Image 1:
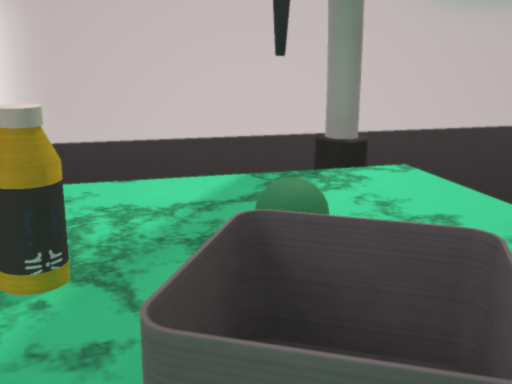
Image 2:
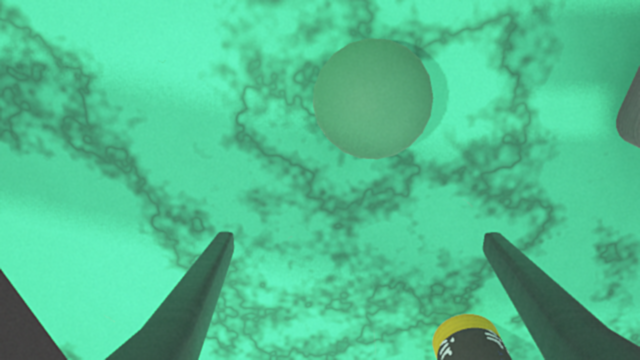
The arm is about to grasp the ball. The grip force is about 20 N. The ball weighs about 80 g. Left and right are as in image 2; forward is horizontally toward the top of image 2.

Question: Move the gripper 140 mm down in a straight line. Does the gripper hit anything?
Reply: Yes
